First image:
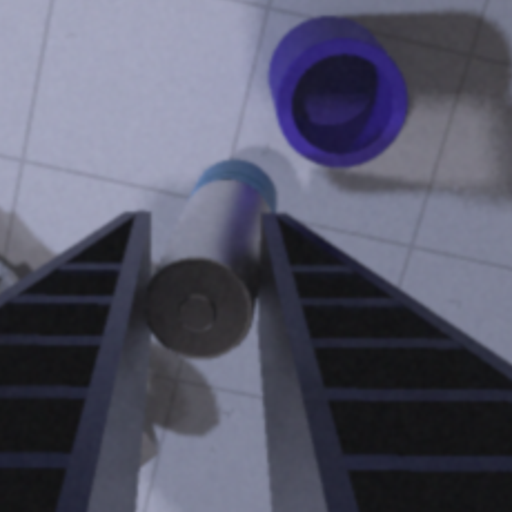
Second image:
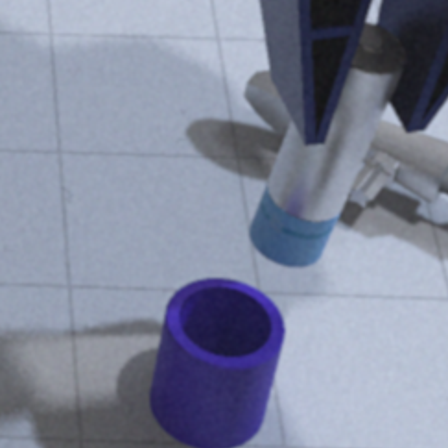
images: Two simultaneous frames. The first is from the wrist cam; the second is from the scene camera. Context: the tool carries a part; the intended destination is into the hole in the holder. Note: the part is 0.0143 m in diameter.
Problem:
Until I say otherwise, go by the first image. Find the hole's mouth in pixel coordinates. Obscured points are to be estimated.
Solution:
(342, 104)

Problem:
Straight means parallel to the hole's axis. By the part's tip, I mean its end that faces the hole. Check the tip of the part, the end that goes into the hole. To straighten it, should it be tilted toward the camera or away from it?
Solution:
Toward the camera

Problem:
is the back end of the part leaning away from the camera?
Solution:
no

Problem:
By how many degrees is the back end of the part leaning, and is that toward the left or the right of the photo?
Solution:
6°, toward the left.

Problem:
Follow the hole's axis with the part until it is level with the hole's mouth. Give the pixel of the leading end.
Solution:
(235, 198)

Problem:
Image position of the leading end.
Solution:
(235, 199)

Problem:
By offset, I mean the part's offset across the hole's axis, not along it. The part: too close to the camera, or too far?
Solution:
Too far

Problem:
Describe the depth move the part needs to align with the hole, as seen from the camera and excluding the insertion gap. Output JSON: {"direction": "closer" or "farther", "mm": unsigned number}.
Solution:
{"direction": "closer", "mm": 11}

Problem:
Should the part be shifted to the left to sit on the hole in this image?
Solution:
No

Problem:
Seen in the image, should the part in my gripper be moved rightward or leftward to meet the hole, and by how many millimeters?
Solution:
Rightward, 21 mm

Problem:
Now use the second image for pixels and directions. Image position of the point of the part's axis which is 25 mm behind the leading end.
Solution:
(324, 147)

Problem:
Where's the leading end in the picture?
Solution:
(285, 241)

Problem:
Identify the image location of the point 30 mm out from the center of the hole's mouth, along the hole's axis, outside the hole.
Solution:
(250, 209)

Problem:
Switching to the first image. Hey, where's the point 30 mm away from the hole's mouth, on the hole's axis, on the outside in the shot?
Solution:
(365, 152)

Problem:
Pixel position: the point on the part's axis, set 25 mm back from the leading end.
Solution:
(219, 247)

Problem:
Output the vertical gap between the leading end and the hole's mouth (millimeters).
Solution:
1

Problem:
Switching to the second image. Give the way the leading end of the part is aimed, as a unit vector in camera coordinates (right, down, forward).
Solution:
[-0.11, 0.73, 0.67]

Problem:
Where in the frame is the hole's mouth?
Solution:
(225, 321)

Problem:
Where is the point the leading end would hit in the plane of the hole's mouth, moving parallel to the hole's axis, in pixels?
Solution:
(284, 244)

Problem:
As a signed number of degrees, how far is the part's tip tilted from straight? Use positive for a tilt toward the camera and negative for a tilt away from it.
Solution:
+3°

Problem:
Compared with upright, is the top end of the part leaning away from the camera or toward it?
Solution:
away
